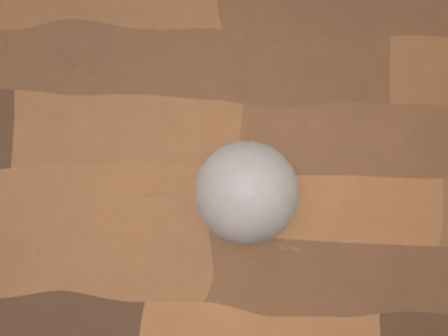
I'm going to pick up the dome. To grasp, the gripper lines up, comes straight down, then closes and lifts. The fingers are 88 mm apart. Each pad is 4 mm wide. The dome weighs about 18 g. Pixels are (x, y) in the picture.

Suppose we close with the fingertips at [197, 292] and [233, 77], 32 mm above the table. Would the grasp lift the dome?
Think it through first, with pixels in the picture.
Way in: clear.
Between the pads: nothing. They close 11 mm short of it.
Answer: No
